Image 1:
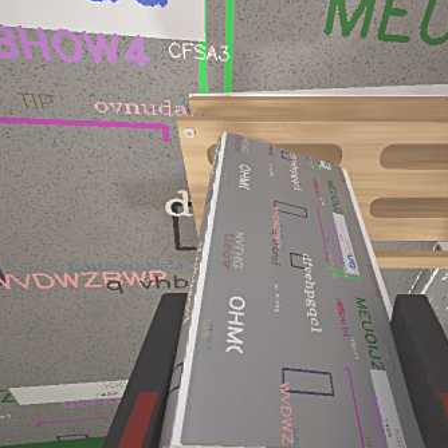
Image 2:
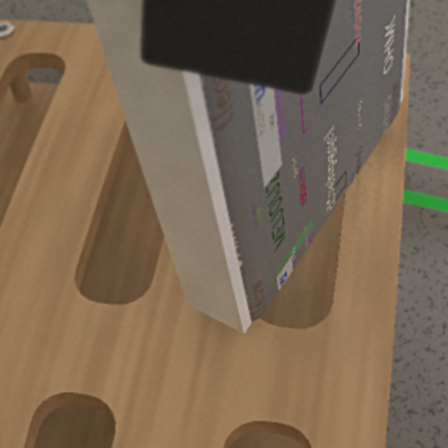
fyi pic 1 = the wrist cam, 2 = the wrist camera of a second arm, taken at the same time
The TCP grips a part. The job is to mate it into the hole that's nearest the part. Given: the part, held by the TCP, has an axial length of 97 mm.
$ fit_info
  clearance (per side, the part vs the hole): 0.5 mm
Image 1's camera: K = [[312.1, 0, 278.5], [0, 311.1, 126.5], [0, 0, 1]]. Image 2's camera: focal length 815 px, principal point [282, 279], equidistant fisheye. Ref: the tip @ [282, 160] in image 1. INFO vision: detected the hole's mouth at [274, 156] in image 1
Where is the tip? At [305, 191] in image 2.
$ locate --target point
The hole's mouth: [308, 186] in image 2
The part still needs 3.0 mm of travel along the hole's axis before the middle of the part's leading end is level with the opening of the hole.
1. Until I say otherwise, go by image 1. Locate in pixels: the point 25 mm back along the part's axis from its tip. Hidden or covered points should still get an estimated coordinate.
[285, 201]
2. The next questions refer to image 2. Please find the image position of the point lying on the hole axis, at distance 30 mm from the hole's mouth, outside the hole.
[316, 77]
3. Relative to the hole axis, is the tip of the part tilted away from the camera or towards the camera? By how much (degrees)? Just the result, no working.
3° away
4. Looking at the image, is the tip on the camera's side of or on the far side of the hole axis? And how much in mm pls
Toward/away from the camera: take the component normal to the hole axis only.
4 mm to the camera's side
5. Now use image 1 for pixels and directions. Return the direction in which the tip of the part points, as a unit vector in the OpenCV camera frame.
[-0.05, -0.57, 0.82]
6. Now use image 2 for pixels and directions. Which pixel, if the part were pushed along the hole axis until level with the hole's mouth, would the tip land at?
[304, 200]
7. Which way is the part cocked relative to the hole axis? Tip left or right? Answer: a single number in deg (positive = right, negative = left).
5
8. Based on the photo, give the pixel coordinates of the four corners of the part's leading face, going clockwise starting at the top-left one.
[350, 75], [408, 98], [249, 336], [183, 302]
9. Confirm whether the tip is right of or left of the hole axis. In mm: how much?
0 mm
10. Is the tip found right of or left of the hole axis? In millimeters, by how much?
0 mm
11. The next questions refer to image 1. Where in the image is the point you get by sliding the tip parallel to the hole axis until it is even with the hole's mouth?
[282, 157]
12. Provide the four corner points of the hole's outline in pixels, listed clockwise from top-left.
[205, 143], [343, 143], [340, 169], [209, 168]
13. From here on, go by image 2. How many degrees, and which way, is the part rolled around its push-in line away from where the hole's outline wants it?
23° clockwise.
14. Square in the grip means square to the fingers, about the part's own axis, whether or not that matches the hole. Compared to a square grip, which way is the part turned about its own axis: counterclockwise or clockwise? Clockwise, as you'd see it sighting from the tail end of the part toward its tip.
Clockwise
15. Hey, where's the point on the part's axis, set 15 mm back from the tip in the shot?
[301, 142]
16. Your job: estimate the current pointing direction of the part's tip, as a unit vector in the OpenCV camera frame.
[0.06, 0.50, 0.86]
